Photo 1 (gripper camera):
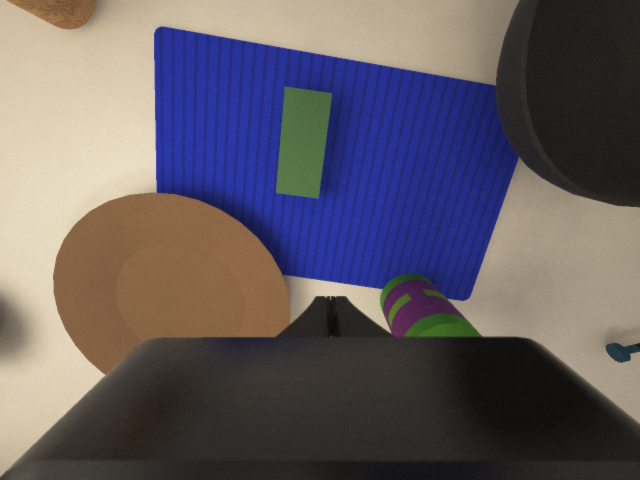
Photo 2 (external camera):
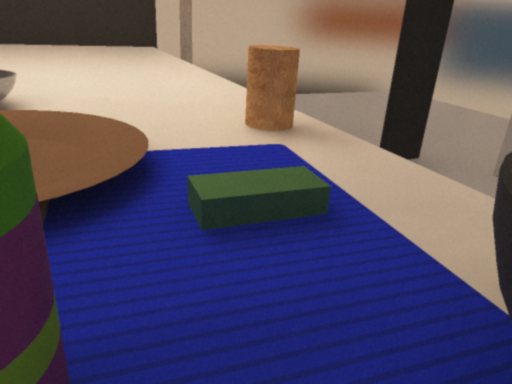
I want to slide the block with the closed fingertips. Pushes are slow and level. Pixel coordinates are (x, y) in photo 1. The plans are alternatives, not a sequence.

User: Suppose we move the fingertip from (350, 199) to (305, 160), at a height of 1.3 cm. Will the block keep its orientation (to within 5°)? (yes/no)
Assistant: no

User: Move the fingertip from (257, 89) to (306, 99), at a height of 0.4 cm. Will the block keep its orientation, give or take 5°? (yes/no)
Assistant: no

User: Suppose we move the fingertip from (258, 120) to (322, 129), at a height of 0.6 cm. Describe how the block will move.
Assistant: It slides, and turns clockwise by about 50° (seen from above).

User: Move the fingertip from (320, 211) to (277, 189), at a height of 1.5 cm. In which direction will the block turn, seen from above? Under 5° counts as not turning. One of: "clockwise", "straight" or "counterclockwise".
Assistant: clockwise
